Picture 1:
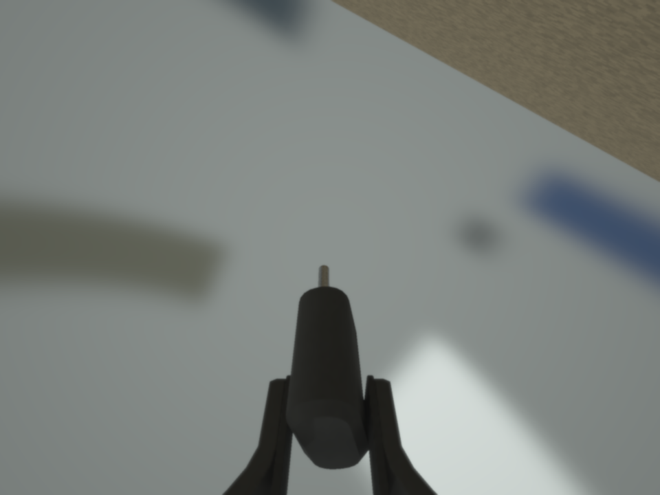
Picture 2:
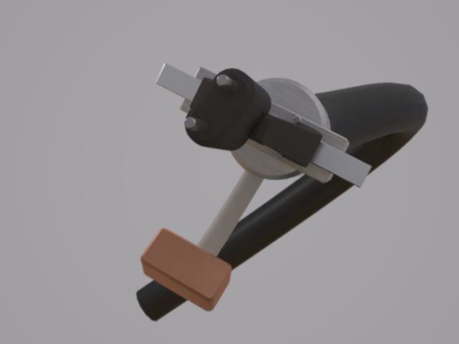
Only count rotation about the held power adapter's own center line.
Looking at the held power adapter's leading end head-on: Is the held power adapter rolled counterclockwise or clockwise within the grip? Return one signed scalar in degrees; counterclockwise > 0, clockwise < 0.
-12

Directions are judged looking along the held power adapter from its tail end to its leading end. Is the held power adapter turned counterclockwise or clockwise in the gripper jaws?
counterclockwise

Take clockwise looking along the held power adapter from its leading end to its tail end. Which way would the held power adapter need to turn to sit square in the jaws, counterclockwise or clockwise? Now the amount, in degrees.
counterclockwise, 12°
